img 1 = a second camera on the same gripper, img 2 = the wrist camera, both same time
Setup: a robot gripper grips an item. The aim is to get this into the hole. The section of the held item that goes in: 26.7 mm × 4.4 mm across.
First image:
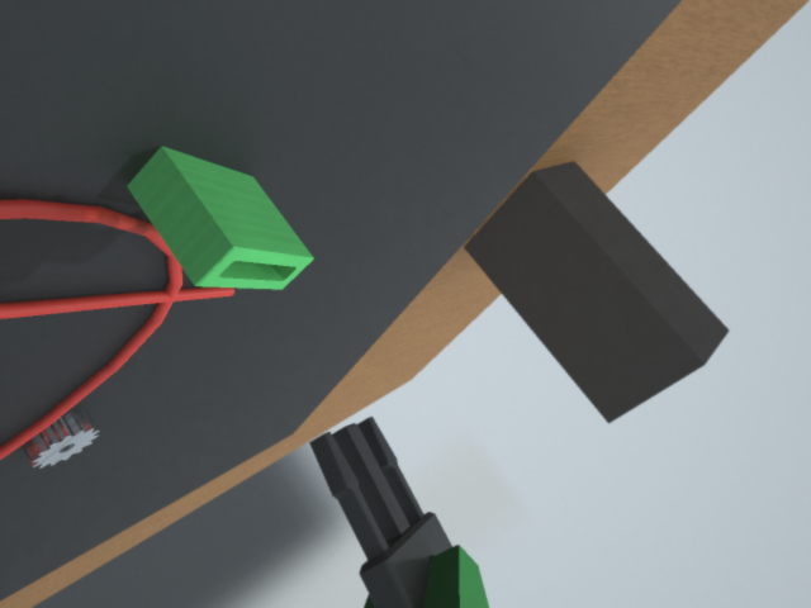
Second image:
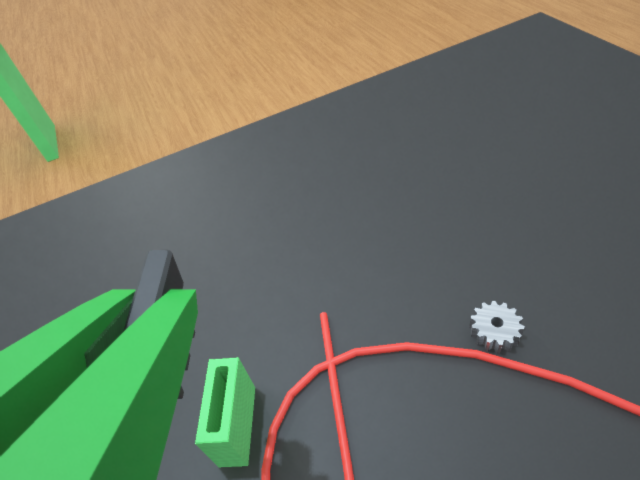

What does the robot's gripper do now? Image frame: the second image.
Swing the item's back end 8 deg left, pivoting on its tip. Move the item 2.5 mm left and 7.0 mm up in the image. Then guide it straight in.

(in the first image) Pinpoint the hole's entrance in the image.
(261, 271)

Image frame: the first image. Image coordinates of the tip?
(343, 428)

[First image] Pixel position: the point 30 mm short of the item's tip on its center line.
(408, 555)

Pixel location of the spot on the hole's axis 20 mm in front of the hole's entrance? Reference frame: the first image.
(306, 335)

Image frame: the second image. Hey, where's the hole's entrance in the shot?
(217, 397)

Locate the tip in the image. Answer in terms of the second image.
(182, 363)

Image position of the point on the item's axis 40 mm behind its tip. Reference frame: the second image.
(149, 297)

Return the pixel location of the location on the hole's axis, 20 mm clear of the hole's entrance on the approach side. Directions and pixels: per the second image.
(202, 376)

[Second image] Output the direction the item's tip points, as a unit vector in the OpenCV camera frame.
[0.00, 0.64, 0.77]

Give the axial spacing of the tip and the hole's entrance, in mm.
43.9 mm

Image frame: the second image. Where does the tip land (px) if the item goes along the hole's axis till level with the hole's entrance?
(221, 414)

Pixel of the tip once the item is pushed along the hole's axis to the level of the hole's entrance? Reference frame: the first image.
(237, 277)

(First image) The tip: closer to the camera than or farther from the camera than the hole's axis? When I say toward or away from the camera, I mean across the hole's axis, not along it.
closer

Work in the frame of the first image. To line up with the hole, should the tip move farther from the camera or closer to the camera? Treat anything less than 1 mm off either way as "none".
farther
